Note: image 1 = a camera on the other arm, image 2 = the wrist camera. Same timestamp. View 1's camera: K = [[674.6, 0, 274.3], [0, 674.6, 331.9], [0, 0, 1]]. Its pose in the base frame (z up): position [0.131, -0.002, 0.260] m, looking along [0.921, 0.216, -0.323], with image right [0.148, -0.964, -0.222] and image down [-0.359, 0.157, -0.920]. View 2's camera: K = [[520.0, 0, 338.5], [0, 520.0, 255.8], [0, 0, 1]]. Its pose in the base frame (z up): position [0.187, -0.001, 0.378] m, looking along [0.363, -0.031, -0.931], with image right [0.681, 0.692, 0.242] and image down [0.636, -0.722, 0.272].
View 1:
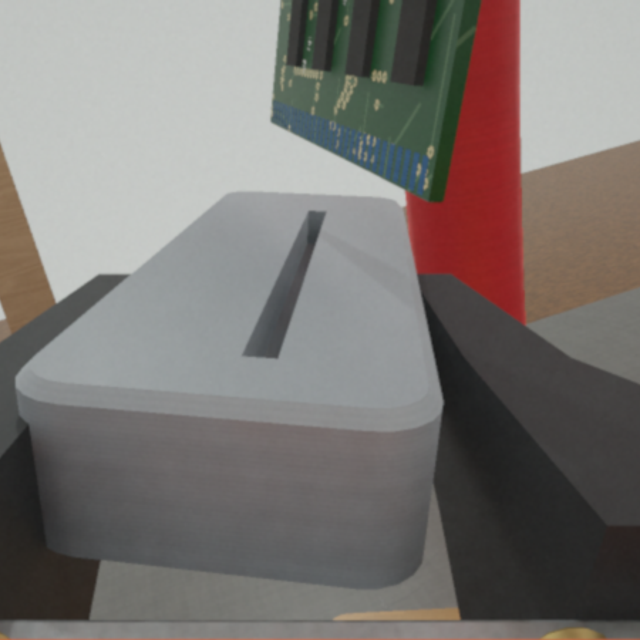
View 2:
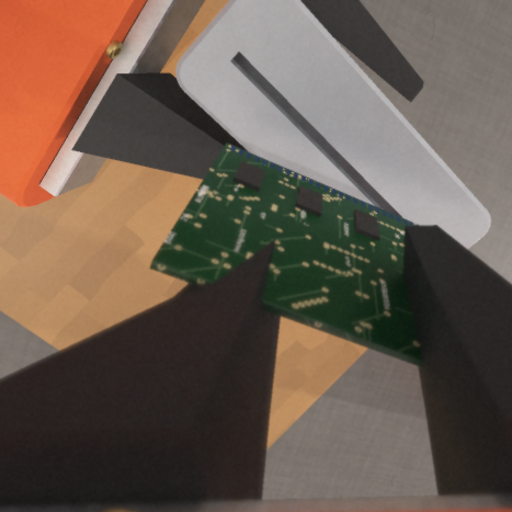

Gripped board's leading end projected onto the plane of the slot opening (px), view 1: (325, 244)
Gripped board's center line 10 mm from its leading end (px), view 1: (339, 72)
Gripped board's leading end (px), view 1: (330, 150)
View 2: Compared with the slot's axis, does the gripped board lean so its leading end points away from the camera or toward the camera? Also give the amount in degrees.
Toward, 1.8°
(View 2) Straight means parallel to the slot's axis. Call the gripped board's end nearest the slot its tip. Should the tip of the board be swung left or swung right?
It should be swung left.
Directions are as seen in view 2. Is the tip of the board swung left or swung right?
It's swung right.
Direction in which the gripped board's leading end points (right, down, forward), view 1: [-0.09, 0.92, 0.38]
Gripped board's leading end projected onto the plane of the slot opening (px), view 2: (343, 180)
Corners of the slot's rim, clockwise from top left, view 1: (308, 210), (326, 211), (278, 358), (241, 356)
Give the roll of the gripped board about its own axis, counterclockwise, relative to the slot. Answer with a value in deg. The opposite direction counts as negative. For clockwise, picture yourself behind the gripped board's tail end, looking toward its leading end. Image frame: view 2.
21.7
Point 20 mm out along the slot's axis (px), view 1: (304, 99)
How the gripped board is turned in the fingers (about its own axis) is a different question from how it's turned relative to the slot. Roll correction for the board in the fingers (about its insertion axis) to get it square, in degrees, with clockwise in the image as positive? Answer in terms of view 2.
-26.3°
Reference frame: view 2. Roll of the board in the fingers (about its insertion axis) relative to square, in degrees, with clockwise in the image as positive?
26.3°
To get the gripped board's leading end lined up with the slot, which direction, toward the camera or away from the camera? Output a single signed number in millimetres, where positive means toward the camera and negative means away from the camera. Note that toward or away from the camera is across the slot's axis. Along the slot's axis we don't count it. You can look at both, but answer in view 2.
9
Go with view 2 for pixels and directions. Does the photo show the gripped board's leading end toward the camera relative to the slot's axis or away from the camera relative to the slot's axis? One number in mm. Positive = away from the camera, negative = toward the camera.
9
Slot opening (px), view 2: (328, 150)
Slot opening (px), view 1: (298, 259)
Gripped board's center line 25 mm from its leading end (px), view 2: (349, 242)
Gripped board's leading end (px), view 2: (347, 197)
